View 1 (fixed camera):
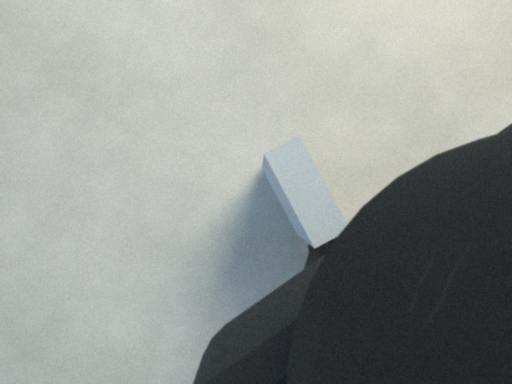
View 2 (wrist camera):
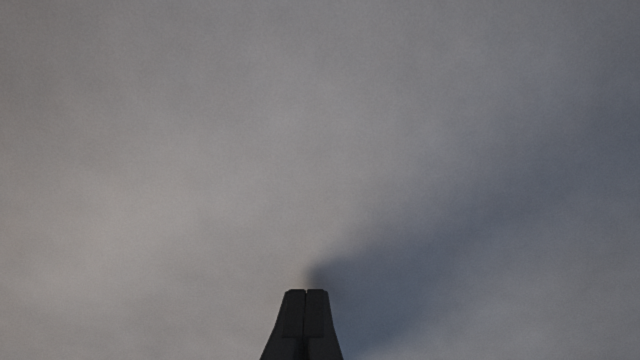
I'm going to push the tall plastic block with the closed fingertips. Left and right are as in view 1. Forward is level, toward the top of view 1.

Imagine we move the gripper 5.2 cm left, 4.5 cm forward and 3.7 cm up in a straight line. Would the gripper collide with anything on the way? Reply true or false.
true
